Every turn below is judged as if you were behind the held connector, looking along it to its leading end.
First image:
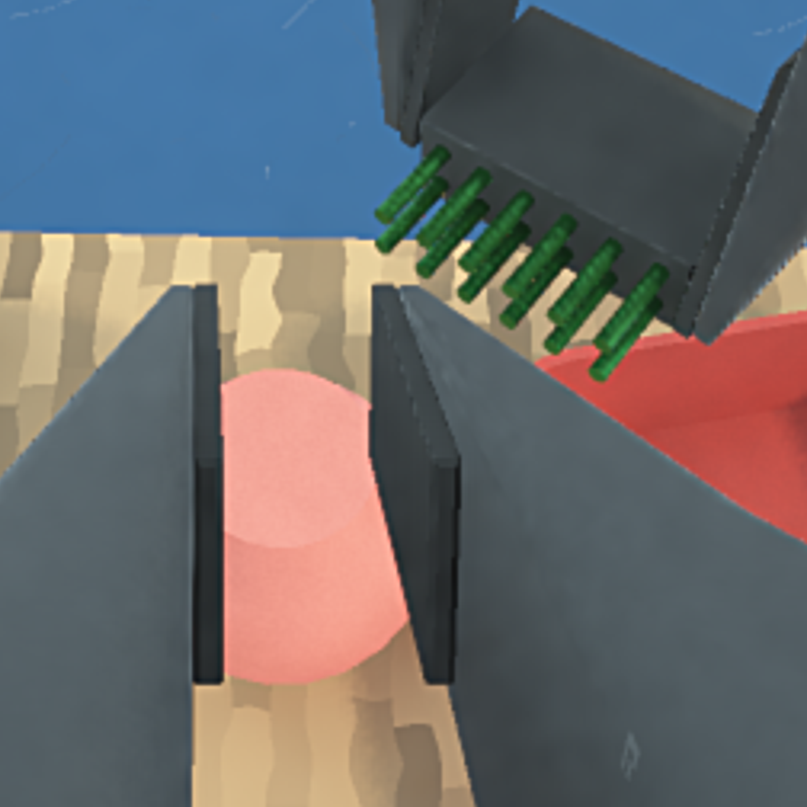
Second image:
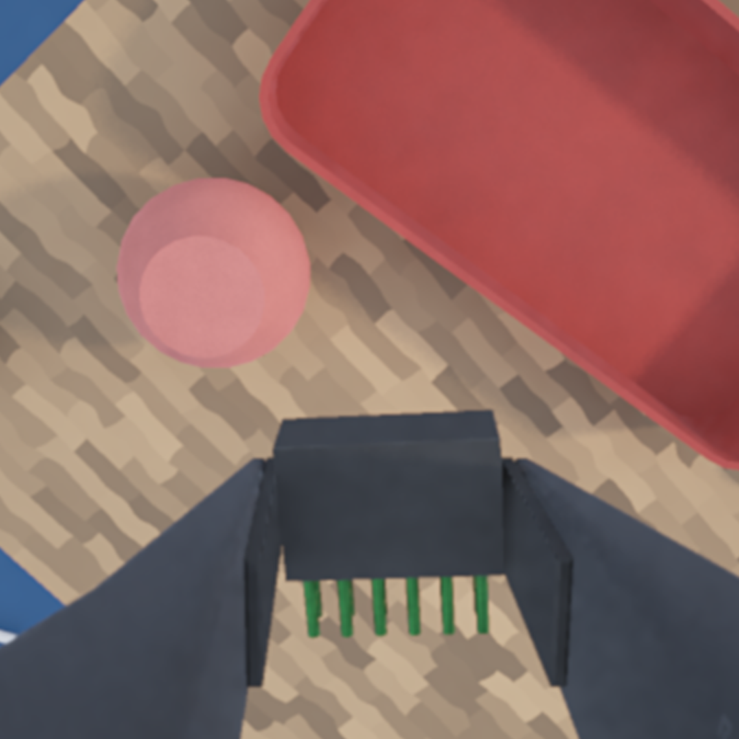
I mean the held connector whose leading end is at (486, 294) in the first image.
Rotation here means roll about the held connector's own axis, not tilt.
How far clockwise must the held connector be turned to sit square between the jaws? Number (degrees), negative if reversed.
-4
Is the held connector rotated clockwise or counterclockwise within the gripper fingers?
clockwise
